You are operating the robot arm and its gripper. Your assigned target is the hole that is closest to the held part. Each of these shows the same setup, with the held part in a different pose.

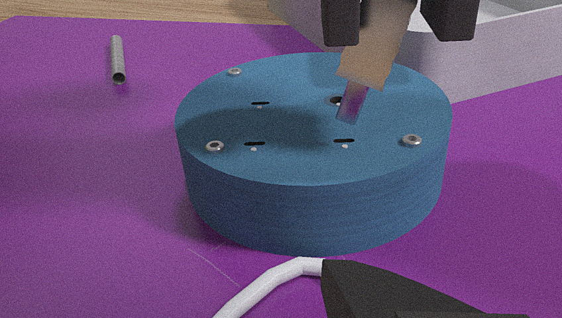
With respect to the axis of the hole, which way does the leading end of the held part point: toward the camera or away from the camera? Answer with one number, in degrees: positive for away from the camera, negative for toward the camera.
-2

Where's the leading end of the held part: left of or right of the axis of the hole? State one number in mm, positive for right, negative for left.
0.4
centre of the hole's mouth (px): (343, 140)
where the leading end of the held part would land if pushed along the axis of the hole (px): (344, 146)
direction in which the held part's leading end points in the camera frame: [-0.24, 0.81, 0.54]

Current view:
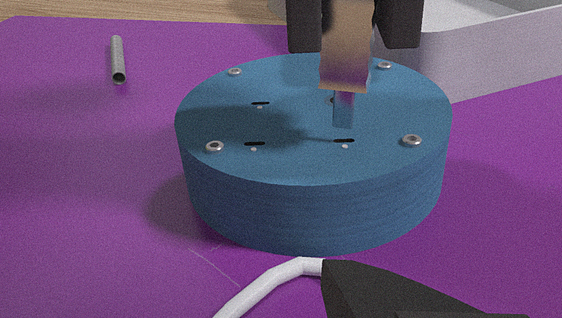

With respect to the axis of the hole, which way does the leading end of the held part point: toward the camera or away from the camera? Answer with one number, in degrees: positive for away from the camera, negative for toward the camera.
0

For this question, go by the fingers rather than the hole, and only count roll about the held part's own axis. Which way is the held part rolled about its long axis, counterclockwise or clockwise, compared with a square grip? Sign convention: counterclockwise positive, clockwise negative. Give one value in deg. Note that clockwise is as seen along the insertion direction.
-14

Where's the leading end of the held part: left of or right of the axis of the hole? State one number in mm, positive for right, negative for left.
-0.6
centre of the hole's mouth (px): (343, 140)
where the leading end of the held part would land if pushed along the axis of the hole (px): (342, 142)
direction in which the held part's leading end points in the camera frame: [0.02, 0.82, 0.57]

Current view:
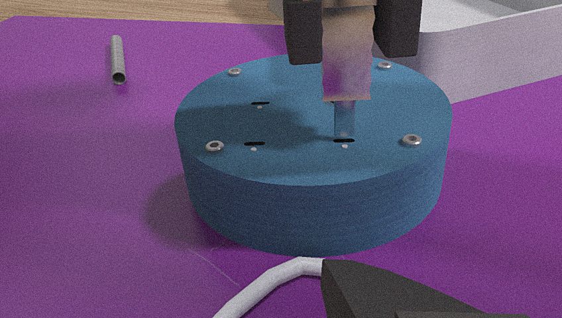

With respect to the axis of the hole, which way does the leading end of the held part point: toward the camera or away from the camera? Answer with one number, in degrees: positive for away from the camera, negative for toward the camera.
0

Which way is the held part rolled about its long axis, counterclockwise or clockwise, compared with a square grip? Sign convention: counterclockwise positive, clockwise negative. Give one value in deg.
-5

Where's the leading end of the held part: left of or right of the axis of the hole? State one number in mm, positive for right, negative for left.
0.1
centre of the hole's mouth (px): (343, 140)
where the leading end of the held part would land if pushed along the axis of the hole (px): (344, 140)
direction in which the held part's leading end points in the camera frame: [0.06, 0.83, 0.56]

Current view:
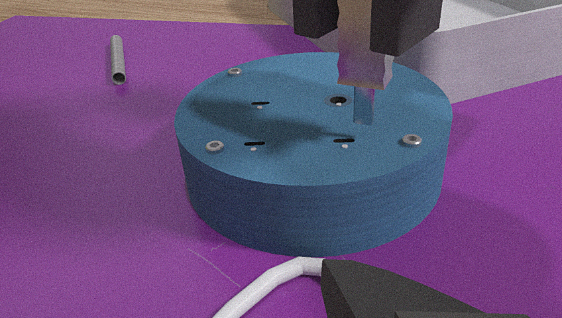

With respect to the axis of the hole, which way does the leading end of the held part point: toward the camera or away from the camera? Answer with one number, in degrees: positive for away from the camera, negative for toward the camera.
0

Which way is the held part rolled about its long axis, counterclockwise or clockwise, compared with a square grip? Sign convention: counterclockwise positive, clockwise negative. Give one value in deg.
15

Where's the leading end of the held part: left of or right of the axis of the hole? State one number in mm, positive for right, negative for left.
6.5
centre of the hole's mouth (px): (343, 140)
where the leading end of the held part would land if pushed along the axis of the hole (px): (362, 137)
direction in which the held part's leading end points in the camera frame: [0.06, 0.83, 0.56]

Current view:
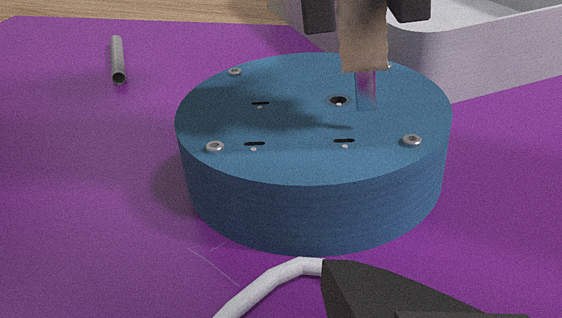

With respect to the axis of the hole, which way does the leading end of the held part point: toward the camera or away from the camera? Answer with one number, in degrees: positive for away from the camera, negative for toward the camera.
-4

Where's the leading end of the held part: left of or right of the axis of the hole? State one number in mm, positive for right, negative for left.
7.6
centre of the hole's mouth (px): (343, 140)
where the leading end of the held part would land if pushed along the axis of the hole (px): (365, 130)
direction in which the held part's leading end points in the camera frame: [0.13, 0.86, 0.49]

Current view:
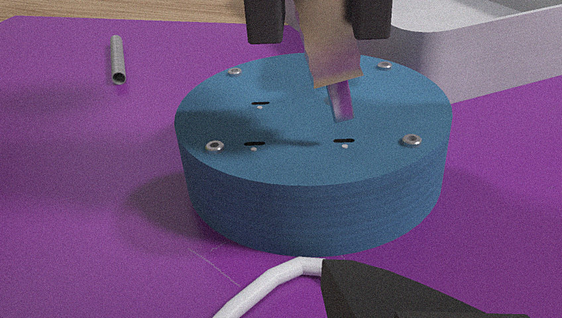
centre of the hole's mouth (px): (343, 140)
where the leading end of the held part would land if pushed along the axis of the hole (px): (343, 148)
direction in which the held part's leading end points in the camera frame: [0.24, 0.81, 0.53]

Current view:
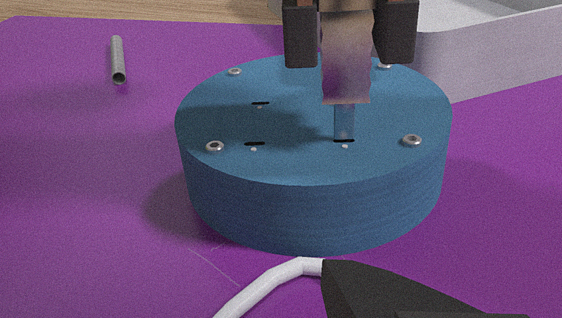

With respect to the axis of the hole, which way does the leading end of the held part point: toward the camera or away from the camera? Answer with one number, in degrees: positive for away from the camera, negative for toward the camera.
0

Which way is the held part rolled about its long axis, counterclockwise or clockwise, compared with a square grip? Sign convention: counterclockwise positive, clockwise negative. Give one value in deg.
0

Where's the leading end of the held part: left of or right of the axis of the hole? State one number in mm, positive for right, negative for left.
0.0
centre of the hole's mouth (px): (343, 140)
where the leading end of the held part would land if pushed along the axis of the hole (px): (343, 140)
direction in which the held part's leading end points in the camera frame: [0.06, 0.83, 0.56]

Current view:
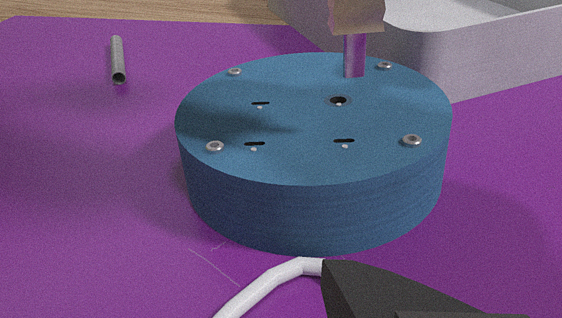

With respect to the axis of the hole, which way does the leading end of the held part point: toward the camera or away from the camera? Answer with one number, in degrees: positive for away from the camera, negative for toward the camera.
0

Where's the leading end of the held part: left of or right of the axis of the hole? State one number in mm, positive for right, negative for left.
2.9
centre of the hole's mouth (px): (343, 140)
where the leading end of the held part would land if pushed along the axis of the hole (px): (352, 138)
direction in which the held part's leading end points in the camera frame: [0.06, 0.83, 0.56]
